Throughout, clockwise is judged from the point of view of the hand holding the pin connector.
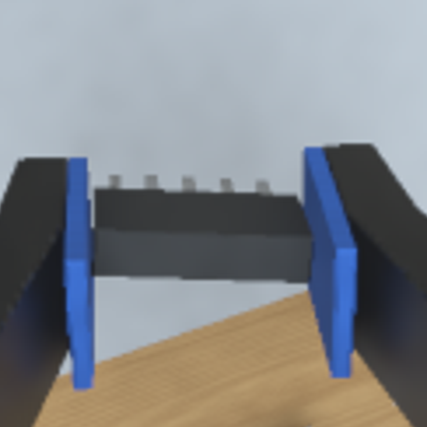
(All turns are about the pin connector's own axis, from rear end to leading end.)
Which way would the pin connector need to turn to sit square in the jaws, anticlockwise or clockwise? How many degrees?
Anticlockwise, 5°

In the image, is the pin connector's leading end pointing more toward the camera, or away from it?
Away

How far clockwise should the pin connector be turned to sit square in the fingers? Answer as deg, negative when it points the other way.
-5
